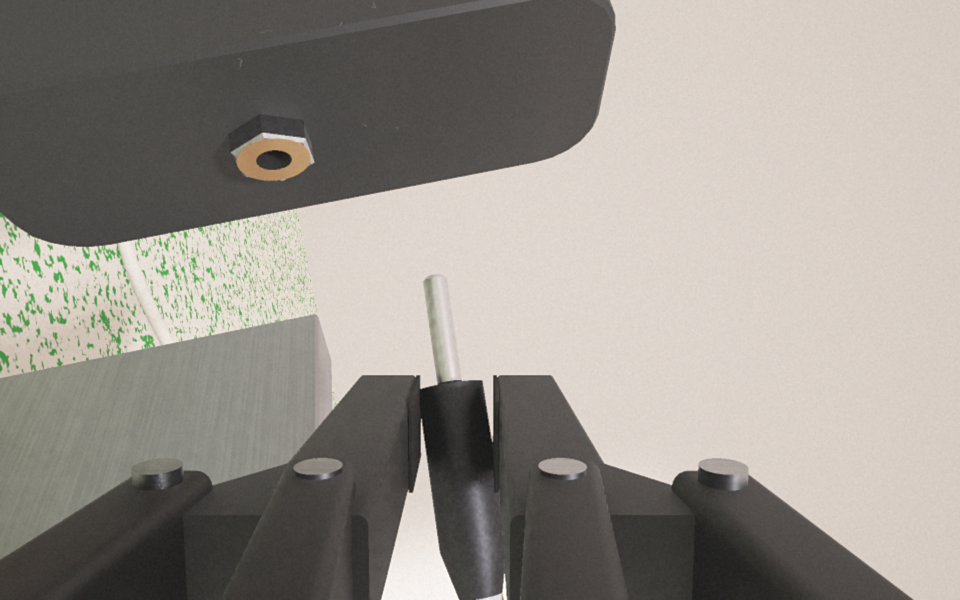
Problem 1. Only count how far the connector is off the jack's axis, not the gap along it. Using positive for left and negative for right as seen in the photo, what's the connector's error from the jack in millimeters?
-19 mm
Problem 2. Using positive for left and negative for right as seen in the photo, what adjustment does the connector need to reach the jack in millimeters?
+19 mm
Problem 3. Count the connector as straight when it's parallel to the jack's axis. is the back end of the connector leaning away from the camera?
yes
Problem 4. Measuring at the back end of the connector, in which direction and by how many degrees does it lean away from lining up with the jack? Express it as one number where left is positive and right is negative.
+3°
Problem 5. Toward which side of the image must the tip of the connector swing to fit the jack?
Left
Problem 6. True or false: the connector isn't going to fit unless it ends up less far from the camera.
True
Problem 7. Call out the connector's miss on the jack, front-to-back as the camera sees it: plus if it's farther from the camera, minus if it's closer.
+33 mm
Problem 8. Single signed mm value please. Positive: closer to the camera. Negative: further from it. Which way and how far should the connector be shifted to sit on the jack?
33
